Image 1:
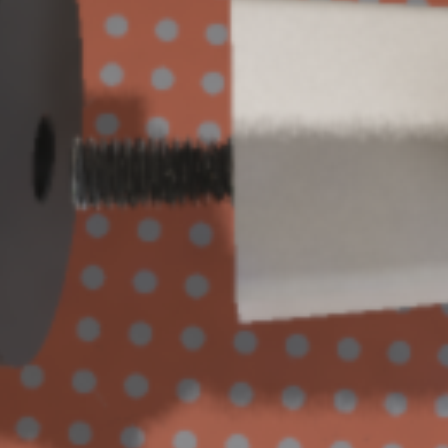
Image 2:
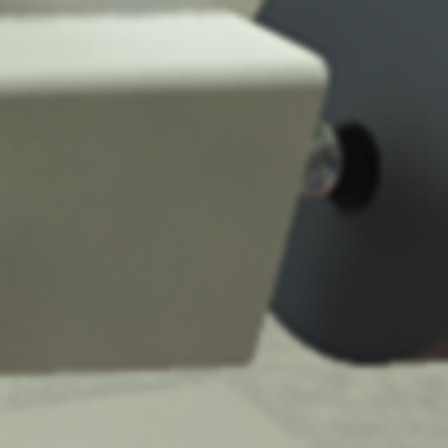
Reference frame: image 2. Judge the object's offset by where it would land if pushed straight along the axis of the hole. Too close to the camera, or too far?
Too far.
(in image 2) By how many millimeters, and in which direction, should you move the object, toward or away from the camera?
1 mm toward the camera
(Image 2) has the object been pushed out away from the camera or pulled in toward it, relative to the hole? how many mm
pushed out away from the camera, 1 mm
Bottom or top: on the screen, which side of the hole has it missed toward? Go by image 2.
top
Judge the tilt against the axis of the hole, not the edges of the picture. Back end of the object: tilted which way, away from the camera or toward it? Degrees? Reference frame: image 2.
Toward the camera, 4°
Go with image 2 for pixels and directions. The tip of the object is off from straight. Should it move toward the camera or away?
toward
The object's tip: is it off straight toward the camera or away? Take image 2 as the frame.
Away, by 4°.
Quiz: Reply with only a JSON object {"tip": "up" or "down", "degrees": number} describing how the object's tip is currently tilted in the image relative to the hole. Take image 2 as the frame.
{"tip": "up", "degrees": 4}
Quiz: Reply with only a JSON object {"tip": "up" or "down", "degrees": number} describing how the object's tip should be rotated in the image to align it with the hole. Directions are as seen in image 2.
{"tip": "down", "degrees": 4}
